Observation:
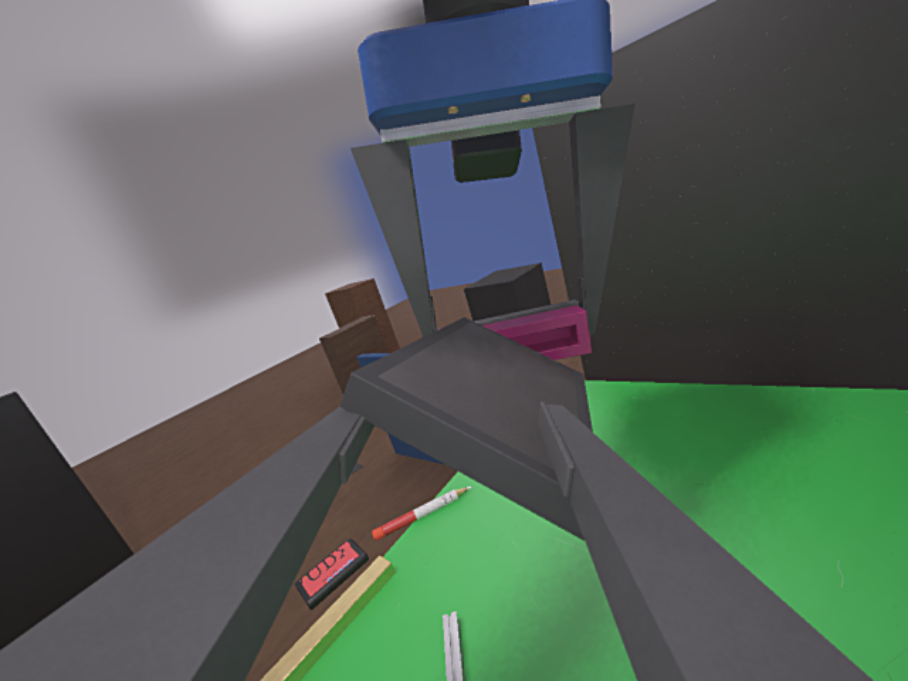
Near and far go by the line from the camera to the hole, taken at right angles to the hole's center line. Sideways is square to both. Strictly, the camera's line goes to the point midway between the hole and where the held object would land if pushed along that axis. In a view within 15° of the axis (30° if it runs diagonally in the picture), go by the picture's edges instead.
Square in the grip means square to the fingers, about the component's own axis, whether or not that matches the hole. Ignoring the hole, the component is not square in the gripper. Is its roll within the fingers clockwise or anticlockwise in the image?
Clockwise

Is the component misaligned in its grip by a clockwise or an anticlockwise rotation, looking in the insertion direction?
Clockwise

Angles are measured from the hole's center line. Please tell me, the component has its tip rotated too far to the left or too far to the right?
Too far to the right.

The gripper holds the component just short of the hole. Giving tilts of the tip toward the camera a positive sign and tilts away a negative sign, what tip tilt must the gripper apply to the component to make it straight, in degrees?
+9°

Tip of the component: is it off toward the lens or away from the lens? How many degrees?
Away from the lens, 9°

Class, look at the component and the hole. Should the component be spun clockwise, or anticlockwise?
anticlockwise
